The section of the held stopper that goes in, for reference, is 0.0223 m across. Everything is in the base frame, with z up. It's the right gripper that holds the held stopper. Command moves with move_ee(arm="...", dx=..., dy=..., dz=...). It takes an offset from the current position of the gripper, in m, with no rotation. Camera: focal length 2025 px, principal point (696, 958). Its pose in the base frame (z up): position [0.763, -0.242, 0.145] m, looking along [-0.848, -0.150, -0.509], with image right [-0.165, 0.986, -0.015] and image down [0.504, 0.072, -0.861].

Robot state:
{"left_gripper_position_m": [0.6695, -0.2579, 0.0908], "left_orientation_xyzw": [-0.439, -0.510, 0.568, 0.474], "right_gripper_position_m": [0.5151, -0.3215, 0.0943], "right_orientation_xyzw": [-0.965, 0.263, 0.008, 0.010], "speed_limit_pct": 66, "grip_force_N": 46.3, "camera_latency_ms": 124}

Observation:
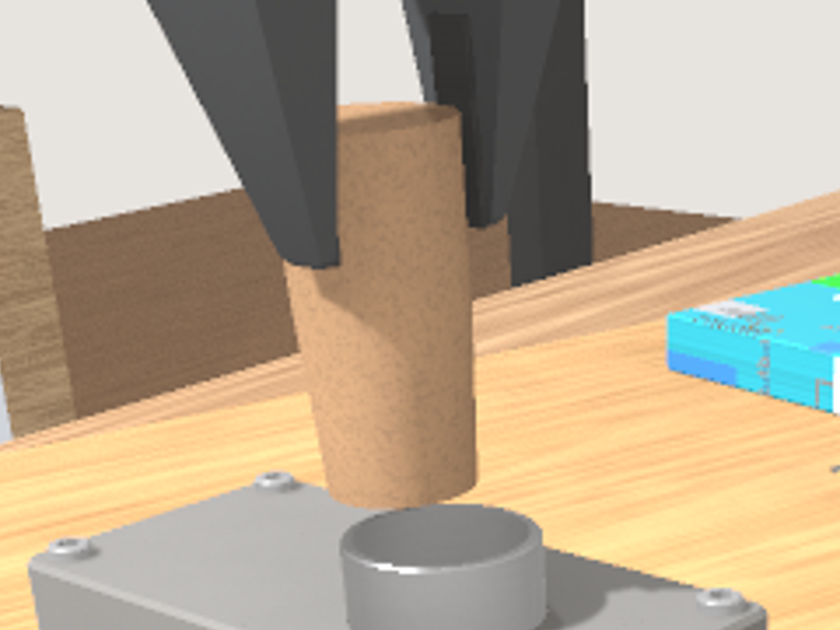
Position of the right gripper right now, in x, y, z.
[0.5151, -0.3215, 0.0943]
